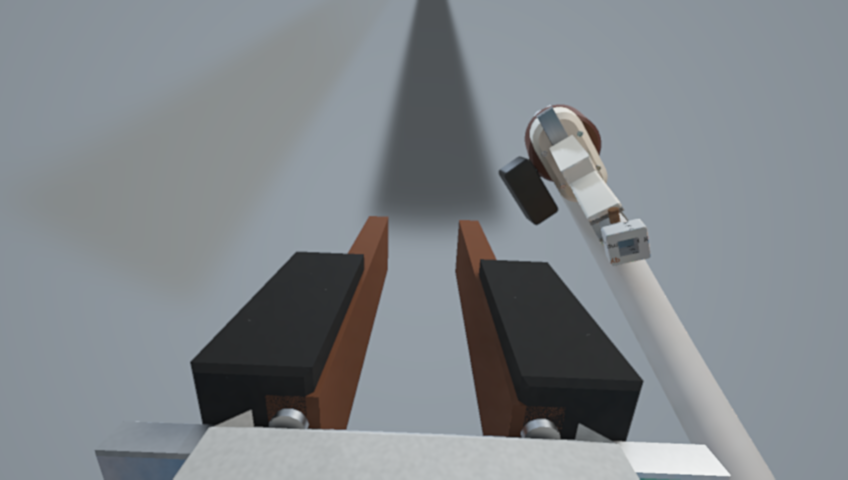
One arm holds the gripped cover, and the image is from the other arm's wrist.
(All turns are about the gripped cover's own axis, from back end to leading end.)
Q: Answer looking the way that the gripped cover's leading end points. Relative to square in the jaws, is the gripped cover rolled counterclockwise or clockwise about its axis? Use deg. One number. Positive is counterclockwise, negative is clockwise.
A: +14
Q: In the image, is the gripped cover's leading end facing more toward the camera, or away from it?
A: Toward
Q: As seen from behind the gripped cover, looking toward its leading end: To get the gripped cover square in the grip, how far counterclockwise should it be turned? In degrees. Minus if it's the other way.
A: -14
